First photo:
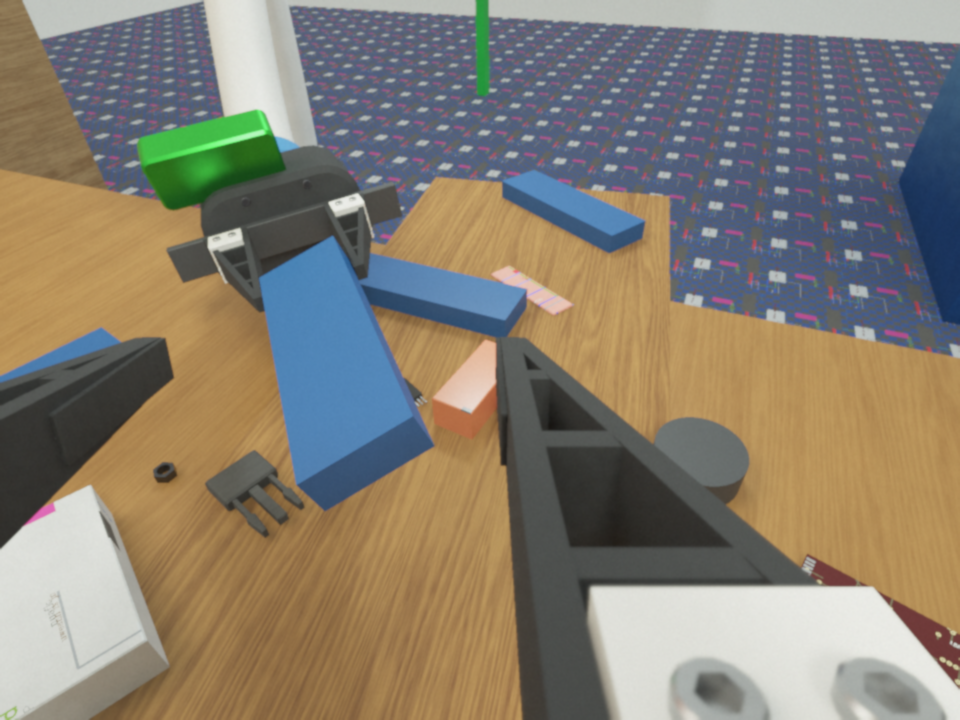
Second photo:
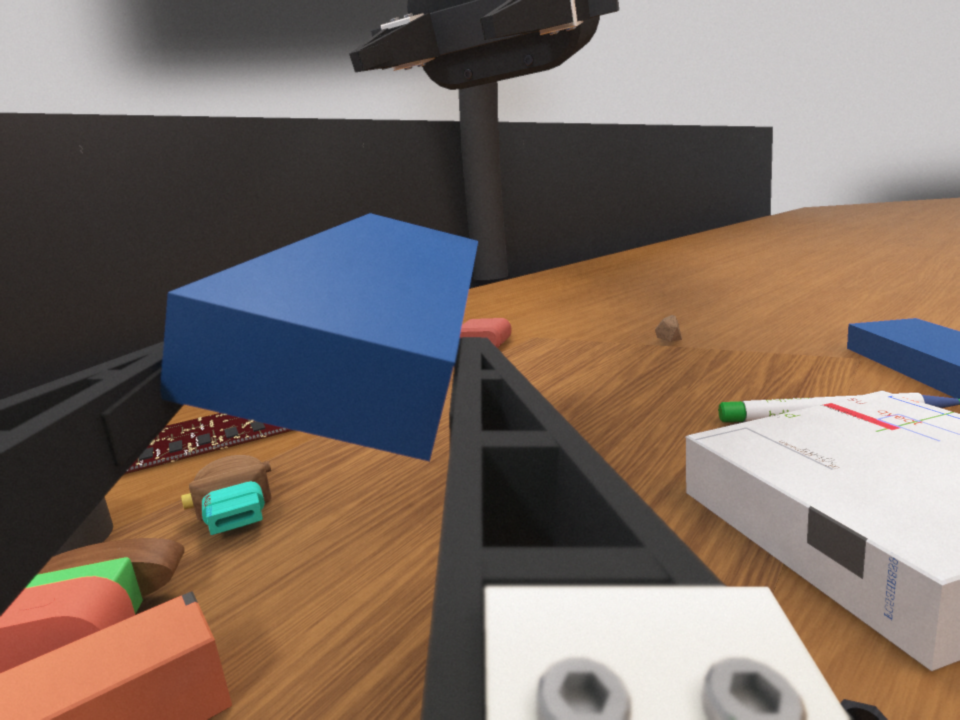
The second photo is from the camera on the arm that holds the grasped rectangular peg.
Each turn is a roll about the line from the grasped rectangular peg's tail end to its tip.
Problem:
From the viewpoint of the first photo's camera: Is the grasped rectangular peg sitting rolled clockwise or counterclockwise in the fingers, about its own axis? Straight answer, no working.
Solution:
Counterclockwise
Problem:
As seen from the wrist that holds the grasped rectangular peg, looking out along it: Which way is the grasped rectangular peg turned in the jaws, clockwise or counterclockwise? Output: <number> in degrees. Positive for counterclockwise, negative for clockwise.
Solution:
-14.1
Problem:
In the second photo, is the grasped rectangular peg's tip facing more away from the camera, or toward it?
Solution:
Away
